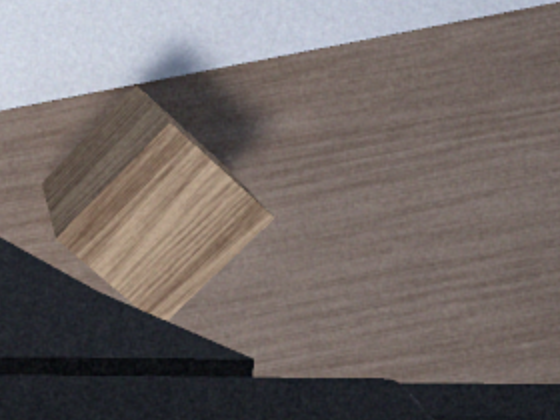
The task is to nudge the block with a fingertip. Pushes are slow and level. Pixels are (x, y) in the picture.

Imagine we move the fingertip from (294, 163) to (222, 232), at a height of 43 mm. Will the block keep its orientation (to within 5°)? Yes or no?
No
